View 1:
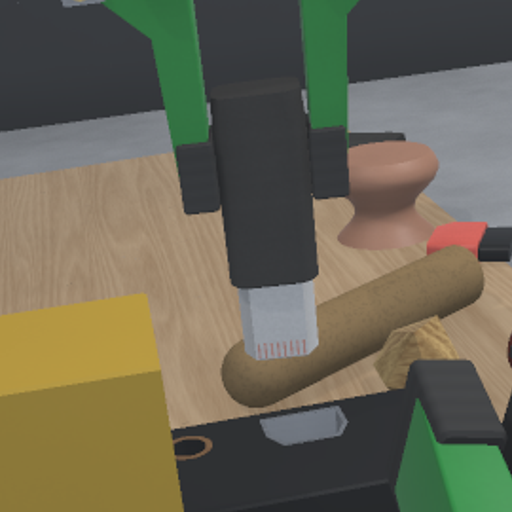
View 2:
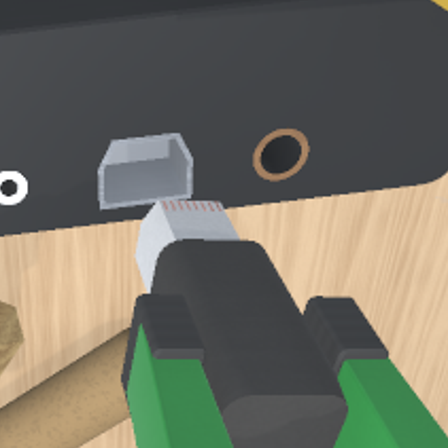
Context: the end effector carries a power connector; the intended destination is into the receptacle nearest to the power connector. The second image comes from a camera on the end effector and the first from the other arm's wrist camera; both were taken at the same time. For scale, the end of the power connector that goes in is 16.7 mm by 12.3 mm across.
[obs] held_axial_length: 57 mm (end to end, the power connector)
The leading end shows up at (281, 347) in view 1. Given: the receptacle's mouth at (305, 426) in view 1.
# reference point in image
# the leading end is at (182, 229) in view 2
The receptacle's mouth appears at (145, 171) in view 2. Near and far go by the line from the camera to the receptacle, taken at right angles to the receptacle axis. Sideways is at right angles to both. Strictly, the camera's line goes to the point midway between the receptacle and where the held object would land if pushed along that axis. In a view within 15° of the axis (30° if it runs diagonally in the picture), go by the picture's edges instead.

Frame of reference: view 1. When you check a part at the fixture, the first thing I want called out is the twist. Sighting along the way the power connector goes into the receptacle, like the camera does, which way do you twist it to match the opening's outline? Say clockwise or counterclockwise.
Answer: counterclockwise
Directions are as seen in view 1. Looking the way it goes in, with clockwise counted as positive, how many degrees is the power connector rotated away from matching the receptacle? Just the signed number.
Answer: +9
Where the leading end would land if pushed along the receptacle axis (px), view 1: (289, 423)
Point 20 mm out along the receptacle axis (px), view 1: (298, 347)
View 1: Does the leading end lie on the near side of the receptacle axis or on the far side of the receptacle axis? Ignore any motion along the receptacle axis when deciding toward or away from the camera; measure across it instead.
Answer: Far side
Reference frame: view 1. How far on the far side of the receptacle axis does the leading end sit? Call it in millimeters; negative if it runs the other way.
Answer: +2
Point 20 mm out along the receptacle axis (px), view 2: (166, 219)
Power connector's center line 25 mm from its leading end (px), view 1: (270, 241)
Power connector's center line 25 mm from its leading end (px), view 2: (216, 304)
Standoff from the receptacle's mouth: 20 mm
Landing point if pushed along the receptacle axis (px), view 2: (161, 181)
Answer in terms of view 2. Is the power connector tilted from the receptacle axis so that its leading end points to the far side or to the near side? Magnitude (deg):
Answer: 0°
